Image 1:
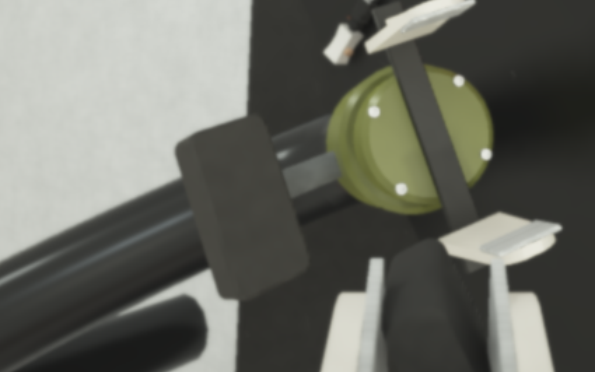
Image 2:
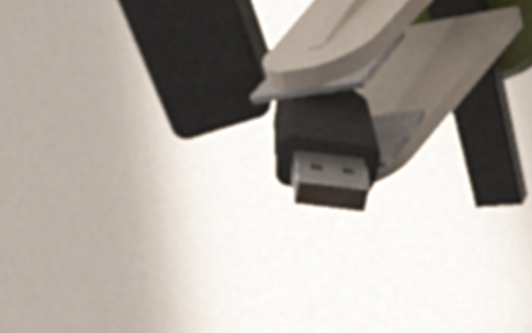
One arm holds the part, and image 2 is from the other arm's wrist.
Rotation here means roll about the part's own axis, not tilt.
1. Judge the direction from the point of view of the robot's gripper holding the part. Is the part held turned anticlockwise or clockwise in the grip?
Anticlockwise

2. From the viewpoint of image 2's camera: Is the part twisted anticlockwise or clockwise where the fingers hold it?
Clockwise

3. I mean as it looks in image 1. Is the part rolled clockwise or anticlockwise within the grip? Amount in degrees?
Anticlockwise, 27.2°
